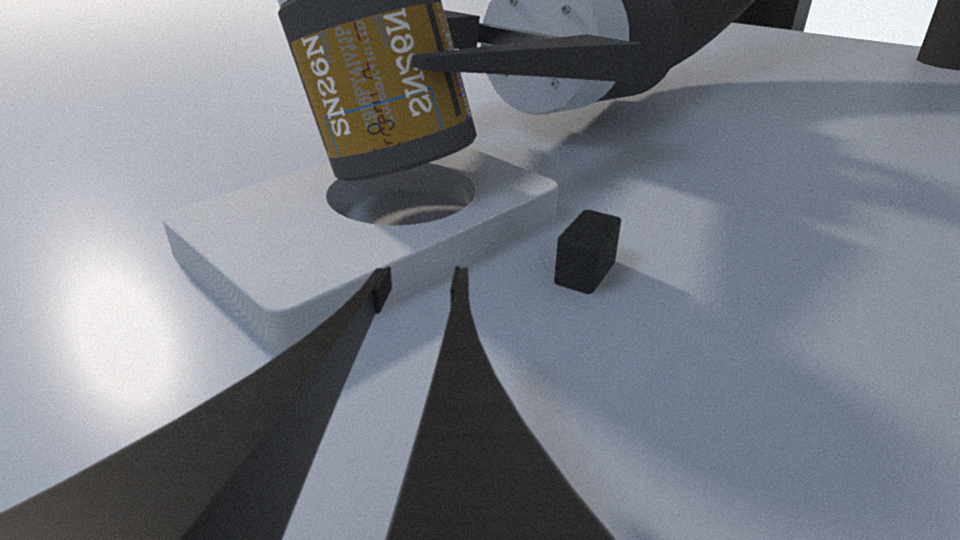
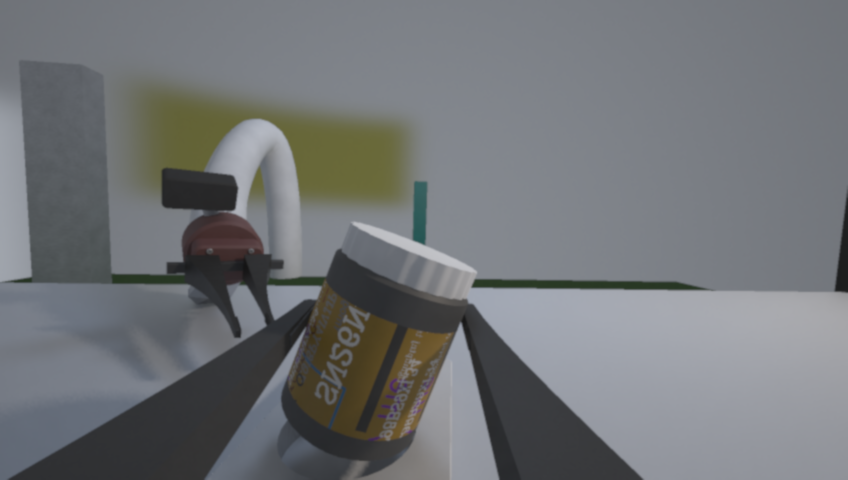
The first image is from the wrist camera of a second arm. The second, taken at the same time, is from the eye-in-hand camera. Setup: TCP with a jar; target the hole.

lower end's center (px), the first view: [407, 158]
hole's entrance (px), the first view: [401, 190]
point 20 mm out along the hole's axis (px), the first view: [398, 146]
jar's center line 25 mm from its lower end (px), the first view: [389, 101]
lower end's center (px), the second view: [350, 408]
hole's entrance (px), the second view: [350, 426]
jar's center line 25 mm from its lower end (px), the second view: [369, 359]
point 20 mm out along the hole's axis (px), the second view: [350, 387]
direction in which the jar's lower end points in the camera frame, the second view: [-0.37, 0.93, 0.05]
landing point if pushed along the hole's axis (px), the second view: [349, 434]
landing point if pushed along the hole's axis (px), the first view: [408, 185]
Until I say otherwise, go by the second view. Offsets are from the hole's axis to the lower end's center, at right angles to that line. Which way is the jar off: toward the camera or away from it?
Toward the camera, 5.5 mm.
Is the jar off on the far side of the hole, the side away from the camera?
No
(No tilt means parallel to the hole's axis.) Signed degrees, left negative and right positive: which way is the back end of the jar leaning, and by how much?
+20°
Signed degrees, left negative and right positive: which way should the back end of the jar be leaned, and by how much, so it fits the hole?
-20°
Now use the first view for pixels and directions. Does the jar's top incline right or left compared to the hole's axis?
left
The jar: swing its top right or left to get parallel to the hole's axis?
right
